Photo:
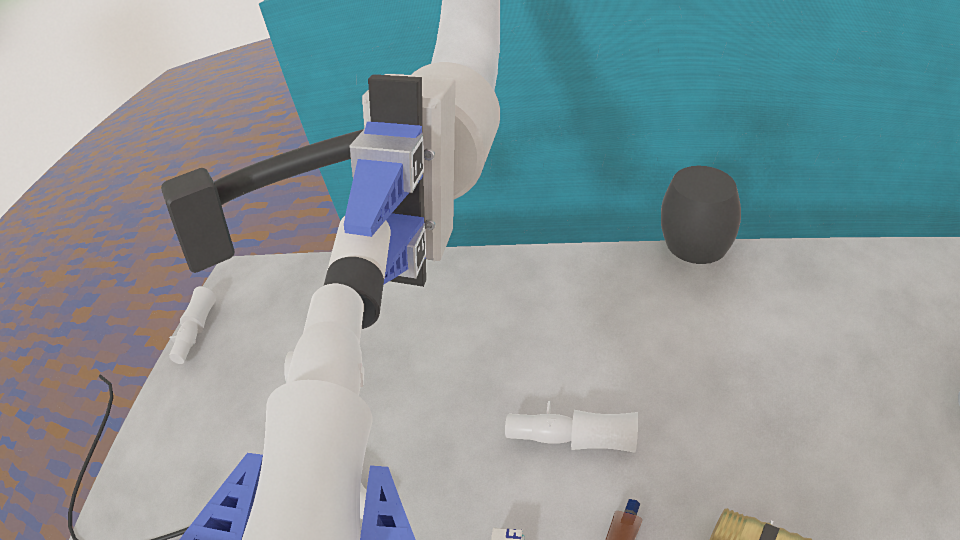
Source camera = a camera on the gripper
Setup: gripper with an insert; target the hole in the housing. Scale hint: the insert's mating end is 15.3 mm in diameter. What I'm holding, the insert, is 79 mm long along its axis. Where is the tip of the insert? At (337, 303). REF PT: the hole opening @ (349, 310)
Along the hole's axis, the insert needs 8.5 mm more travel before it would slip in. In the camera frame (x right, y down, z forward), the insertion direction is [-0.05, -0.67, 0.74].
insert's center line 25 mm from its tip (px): (326, 367)
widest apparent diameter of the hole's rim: 54 px
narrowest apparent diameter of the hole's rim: 36 px
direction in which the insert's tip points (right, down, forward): [-0.10, -0.58, 0.81]
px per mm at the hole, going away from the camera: 2.2
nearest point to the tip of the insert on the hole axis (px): (345, 330)
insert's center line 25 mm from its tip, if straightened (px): (323, 374)
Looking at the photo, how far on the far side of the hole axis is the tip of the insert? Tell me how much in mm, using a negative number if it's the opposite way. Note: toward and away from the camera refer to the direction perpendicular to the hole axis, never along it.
-11.0
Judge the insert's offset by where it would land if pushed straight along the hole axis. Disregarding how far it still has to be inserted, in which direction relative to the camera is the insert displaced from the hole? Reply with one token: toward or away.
toward
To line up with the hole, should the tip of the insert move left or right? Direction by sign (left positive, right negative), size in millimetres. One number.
-3.8
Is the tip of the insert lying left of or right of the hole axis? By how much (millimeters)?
left, 3.8 mm
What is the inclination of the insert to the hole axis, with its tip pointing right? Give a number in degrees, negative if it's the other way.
-1
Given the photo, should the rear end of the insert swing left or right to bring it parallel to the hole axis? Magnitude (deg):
left, 1 degree
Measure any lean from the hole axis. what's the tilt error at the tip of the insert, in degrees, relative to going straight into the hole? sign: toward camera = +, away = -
-7°
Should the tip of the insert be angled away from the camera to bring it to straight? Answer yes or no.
no
